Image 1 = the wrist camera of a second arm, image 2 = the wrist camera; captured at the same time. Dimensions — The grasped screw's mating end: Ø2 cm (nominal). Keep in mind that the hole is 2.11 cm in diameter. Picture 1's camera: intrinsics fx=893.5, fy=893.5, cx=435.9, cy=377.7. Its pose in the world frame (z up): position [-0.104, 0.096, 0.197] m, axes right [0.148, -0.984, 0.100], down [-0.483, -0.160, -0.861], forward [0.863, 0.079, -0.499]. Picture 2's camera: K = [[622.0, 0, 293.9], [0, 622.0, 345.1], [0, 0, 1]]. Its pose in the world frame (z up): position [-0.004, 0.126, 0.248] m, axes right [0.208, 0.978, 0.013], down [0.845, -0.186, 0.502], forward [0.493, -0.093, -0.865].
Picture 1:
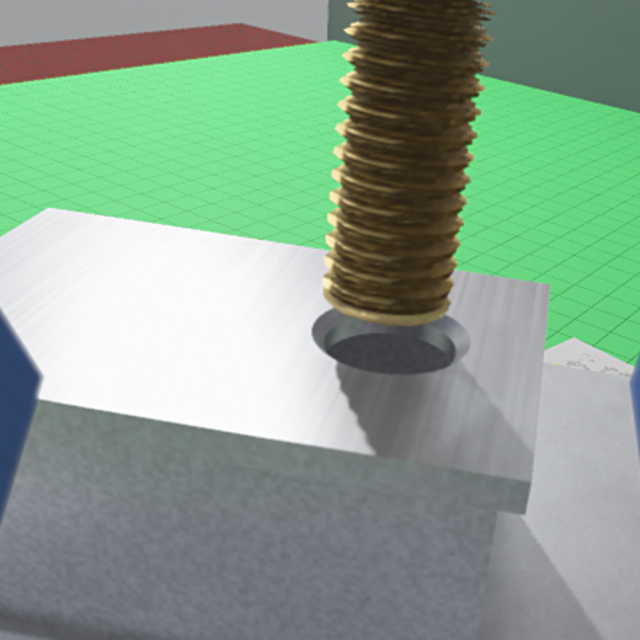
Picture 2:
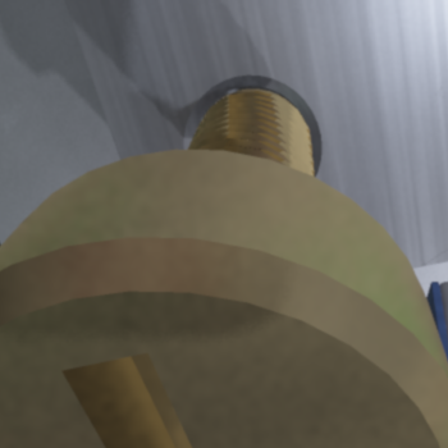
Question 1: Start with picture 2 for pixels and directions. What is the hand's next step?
Tilt the grasped screw's rear end 4 degrees up in the image, pivoting on its tip. Move the grasped screw 1 mm left and 2 mm down in the image. Then guide it straight in.
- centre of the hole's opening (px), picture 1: x=391, y=334
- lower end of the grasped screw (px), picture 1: x=385, y=301
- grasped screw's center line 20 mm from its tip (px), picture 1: x=402, y=171
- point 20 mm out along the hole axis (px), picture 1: x=401, y=213
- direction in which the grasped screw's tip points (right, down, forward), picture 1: [-0.14, 0.89, 0.44]
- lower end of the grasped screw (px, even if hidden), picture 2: x=254, y=147
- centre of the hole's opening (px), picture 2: x=253, y=149
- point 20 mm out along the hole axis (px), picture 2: x=247, y=179
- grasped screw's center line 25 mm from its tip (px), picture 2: x=244, y=202
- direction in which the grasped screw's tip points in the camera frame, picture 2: [0.00, -0.57, 0.82]
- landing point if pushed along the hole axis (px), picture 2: x=256, y=139
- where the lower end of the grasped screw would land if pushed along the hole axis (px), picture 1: x=382, y=338
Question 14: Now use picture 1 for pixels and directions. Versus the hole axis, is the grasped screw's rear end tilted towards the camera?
no
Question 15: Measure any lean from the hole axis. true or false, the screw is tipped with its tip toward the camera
true
